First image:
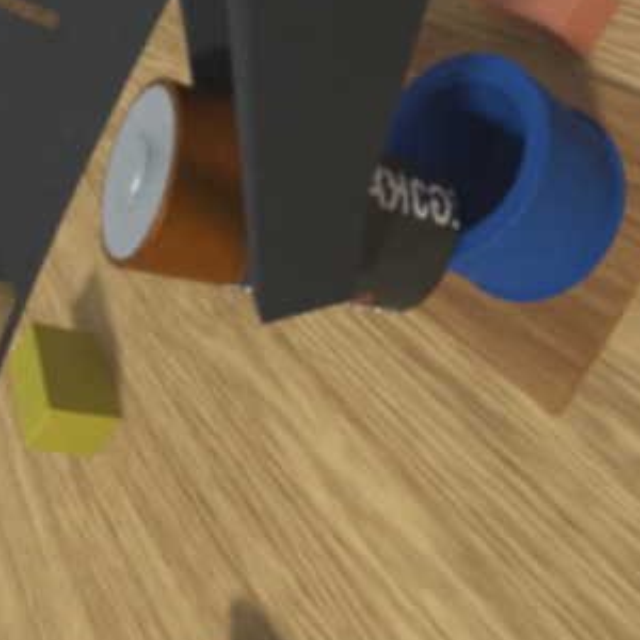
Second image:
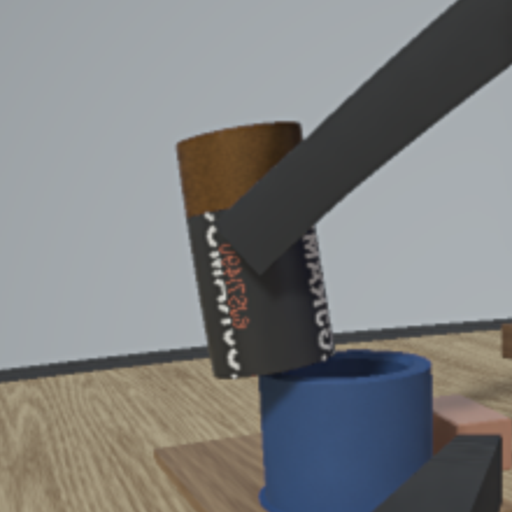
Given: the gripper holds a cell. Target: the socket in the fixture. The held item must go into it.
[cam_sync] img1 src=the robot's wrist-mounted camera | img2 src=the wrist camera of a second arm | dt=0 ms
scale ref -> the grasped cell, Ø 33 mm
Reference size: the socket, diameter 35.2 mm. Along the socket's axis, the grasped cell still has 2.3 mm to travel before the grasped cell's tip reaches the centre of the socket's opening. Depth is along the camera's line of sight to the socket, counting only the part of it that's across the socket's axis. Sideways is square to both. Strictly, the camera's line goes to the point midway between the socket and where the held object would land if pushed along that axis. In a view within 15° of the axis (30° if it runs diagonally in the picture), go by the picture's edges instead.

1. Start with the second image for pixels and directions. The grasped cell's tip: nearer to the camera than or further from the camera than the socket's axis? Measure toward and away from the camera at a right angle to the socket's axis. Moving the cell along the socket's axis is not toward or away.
nearer
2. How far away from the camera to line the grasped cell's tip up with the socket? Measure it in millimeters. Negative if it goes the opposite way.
+8.8
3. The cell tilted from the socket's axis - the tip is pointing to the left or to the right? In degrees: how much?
right, 8.0 deg
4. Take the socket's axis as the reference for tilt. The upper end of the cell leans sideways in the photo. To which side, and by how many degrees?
Left, 8.0°
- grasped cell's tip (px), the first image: (401, 236)
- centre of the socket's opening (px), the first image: (449, 152)
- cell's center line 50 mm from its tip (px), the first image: (191, 185)
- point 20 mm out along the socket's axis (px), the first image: (390, 118)
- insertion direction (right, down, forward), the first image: [0.72, 0.27, 0.64]
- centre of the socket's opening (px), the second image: (344, 364)
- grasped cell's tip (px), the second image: (274, 364)
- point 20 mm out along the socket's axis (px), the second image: (343, 291)
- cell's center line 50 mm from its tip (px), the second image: (243, 174)
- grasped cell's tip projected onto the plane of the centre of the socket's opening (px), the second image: (275, 373)
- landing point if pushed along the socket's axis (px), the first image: (407, 239)
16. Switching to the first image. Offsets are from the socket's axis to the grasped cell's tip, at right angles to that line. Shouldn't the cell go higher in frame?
Yes
